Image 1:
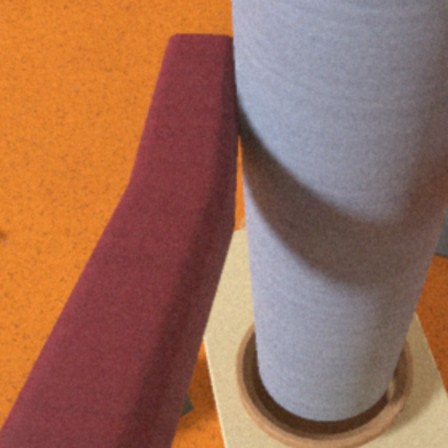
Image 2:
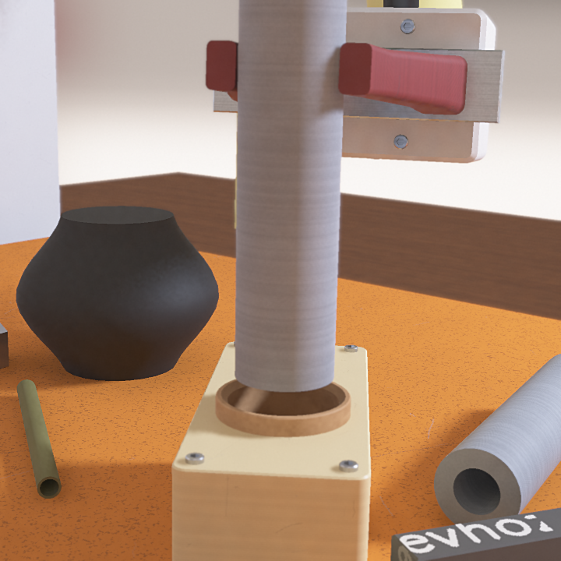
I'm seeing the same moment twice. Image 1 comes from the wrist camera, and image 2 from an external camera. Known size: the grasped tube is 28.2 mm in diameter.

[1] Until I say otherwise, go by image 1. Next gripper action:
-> It's lined up and straight, so guide it straight in.
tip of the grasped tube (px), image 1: [326, 360]
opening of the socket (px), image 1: [325, 366]
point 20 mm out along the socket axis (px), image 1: [329, 331]
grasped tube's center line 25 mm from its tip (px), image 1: [332, 313]
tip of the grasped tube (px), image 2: [284, 375]
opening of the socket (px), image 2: [283, 393]
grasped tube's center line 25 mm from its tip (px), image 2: [286, 289]
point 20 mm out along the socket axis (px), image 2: [284, 326]
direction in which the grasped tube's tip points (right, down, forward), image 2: [-0.02, 0.97, 0.22]
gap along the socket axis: 5.3 mm
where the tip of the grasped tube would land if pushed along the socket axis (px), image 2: [283, 393]
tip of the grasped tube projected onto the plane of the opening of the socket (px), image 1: [325, 368]
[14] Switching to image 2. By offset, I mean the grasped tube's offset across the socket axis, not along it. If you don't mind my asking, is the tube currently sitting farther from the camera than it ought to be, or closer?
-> farther
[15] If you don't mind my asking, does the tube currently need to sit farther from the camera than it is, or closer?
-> closer
